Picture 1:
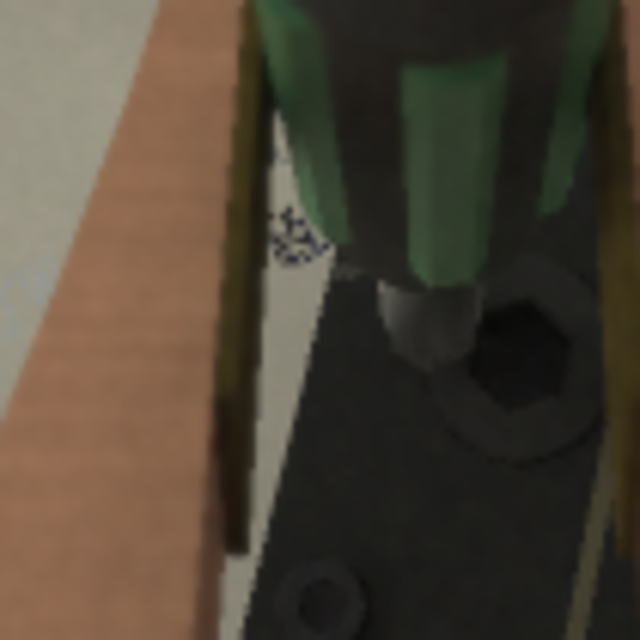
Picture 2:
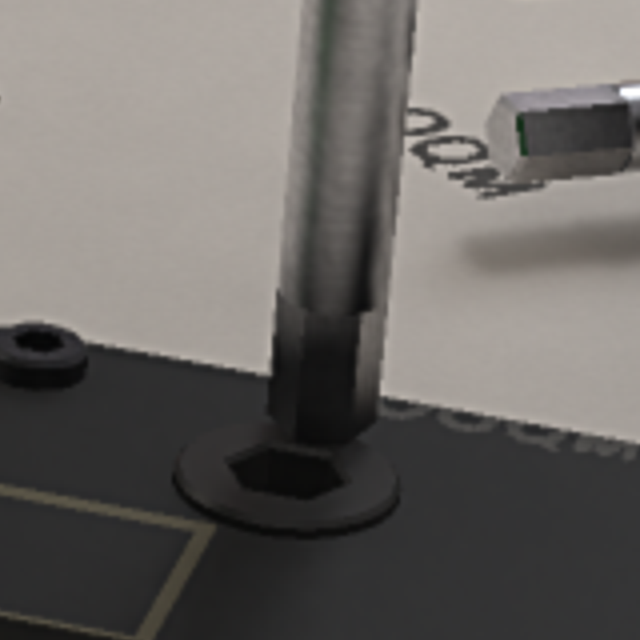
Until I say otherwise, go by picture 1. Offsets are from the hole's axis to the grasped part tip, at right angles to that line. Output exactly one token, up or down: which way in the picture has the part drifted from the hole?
up

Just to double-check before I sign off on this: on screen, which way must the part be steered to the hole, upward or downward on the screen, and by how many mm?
Downward, 2.2 mm

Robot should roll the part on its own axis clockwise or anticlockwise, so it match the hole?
clockwise

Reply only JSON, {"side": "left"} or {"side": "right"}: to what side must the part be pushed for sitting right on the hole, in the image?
{"side": "right"}

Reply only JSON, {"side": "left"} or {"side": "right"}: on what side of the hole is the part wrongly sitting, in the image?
{"side": "left"}

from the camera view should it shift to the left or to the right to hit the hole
to the right

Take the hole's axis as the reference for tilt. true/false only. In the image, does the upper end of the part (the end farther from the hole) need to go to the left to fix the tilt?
true

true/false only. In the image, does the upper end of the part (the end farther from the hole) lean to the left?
false
